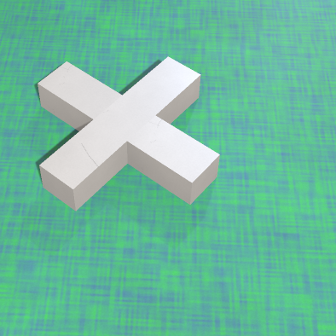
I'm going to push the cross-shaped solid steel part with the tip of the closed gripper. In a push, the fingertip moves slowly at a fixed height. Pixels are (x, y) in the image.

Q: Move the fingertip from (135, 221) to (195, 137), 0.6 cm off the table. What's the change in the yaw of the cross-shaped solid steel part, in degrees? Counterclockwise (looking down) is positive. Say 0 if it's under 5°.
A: 37
